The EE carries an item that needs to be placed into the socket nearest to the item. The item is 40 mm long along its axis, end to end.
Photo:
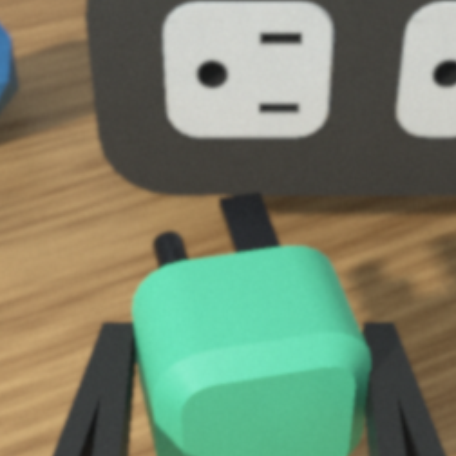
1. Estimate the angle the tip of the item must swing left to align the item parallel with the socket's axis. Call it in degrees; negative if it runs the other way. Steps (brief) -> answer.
Tip at [205, 235]
30 mm back along its center line: [250, 376]
If it were straight, that would be at [201, 378]
The difference has a component of 48.4 px right
At about 7.54 px/mm, that's 48.4 / 7.54 = 6.4 mm
Its rear end leans asin(6.4 / 30) = 12° that way, so its tip points left
Answer: -12

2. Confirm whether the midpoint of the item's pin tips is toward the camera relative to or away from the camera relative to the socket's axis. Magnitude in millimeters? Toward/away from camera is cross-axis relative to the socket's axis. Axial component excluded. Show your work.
Tip at [205, 235], socket at [248, 74]
Gap along the axis ≈ 29.6 mm
Pushed straight in, it lands at [208, 125]
Its miss has a component of 51.2 px away from the camera
Scale that way ≈ 5.27 px/mm
Offset = 51.2 / 5.27 = 9.7 mm
Answer: 9.7 mm away

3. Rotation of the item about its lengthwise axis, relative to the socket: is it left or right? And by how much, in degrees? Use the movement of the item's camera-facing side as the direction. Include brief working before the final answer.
Across its tip, its midline runs from [152, 243] to [258, 228]
Matched to the socket, that would run from [152, 243] to [258, 228]
So it's rolled about 0°
Answer: 0°

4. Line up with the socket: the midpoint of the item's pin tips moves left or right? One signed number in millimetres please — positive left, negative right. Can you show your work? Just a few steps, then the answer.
Tip at [205, 235], socket at [248, 74]
Gap along the axis ≈ 29.6 mm
Pushed straight in, it lands at [208, 125]
Its miss has a component of 39.2 px left
Scale that way ≈ 6.04 px/mm
Offset = 39.2 / 6.04 = 6.5 mm
Answer: -6.5

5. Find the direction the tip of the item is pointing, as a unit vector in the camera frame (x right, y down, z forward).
[-0.22, -0.71, 0.67]

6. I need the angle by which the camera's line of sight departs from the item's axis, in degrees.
40

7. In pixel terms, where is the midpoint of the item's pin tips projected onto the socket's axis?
[250, 183]

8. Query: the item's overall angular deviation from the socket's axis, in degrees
12
